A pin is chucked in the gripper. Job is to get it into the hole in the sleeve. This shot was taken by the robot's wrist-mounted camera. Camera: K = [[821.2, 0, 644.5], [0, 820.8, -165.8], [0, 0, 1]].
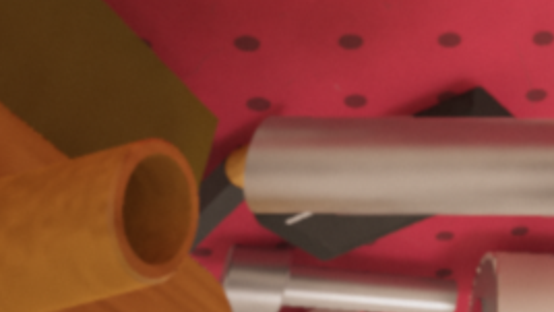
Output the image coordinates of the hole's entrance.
(159, 207)
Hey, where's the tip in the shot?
(265, 163)
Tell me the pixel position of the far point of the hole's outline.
(191, 198)
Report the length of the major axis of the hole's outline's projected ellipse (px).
113 px
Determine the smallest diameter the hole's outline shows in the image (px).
69 px
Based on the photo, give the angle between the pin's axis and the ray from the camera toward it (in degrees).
67°
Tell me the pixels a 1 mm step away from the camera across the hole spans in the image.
6.4
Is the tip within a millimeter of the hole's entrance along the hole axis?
no
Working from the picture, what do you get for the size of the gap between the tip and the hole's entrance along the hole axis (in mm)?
15.0 mm
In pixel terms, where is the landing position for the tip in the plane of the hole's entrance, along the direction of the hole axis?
(123, 201)
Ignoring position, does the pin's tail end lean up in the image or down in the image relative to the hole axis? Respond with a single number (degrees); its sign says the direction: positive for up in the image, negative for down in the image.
-15
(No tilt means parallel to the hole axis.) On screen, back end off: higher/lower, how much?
Lower, 15°
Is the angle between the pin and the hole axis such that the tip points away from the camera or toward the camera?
toward
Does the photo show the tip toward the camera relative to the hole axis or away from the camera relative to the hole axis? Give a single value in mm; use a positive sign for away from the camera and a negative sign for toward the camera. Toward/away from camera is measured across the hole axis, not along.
-5.3
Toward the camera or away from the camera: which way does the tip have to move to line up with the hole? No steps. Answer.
away
